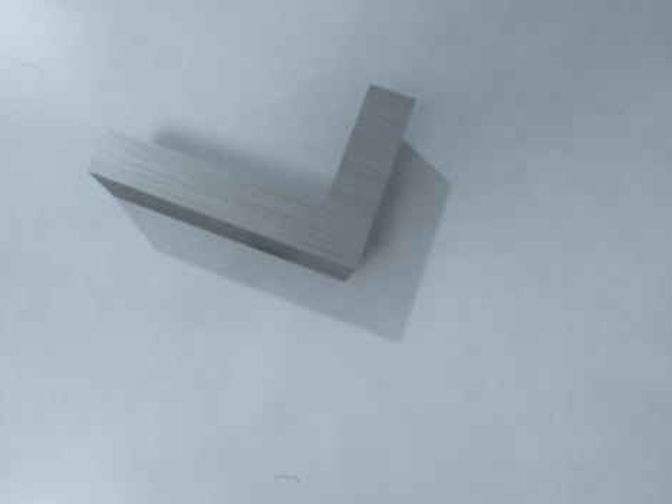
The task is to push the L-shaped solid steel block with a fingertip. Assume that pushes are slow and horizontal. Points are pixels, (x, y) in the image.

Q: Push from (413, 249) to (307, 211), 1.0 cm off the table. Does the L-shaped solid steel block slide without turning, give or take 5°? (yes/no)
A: yes
